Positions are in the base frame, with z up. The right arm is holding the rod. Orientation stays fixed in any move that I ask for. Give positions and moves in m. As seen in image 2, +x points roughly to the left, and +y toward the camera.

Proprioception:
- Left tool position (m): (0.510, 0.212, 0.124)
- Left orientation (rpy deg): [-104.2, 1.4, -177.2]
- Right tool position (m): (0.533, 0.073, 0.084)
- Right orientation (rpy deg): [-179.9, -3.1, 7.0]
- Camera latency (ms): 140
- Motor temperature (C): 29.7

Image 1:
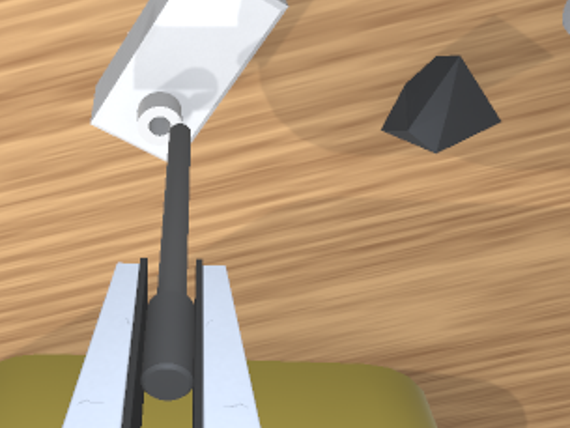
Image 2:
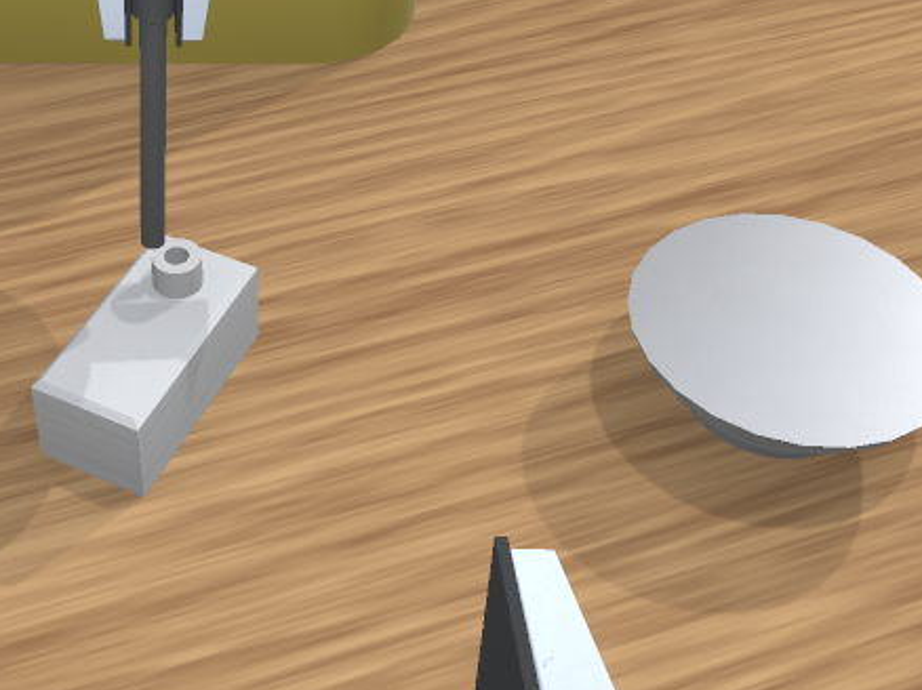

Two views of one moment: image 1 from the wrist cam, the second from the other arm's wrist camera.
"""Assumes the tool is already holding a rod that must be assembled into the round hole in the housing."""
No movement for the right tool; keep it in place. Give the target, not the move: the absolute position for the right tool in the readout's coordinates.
(0.533, 0.073, 0.084)
